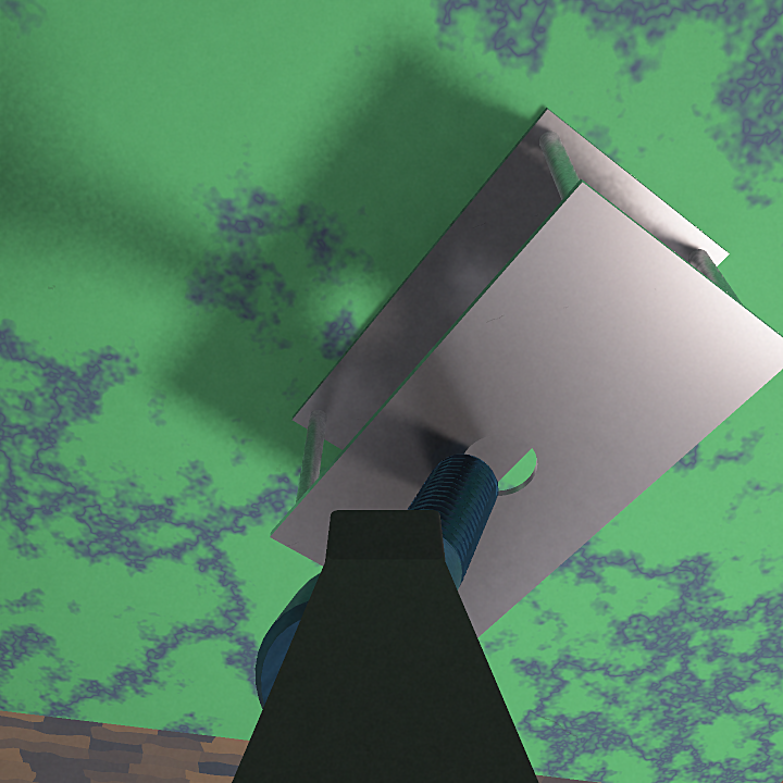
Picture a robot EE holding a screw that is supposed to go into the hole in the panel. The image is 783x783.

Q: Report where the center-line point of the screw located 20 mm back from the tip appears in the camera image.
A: [446, 519]
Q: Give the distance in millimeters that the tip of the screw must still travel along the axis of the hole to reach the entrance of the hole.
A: 4.3 mm
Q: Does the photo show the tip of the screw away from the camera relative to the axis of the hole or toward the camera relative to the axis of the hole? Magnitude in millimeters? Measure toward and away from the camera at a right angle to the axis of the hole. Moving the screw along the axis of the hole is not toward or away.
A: Away, 1.2 mm
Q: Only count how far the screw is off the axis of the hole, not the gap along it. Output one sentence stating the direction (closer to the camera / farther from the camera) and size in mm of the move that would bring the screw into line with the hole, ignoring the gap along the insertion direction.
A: Move it 1.2 mm closer to the camera.
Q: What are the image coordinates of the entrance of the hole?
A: [499, 465]
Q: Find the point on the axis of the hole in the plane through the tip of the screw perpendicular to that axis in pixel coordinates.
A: [500, 477]
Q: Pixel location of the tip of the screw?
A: [464, 485]
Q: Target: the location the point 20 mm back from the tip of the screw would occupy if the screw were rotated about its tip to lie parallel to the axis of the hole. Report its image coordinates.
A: [469, 544]
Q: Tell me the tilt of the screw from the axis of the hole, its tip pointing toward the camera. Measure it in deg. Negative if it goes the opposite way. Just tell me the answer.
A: -18.3
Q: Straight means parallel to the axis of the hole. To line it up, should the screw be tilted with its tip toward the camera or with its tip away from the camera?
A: Tilt it 18.3° with its tip toward the camera.
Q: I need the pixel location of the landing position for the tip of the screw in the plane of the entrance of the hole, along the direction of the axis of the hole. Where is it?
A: [463, 473]
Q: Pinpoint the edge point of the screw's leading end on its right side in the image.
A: [495, 484]
